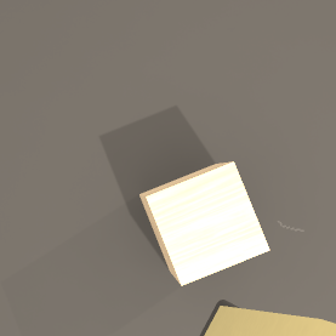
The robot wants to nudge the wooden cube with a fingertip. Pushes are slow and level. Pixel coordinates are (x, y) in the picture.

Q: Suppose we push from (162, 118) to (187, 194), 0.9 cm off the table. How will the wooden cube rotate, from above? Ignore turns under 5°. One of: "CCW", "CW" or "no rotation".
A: no rotation
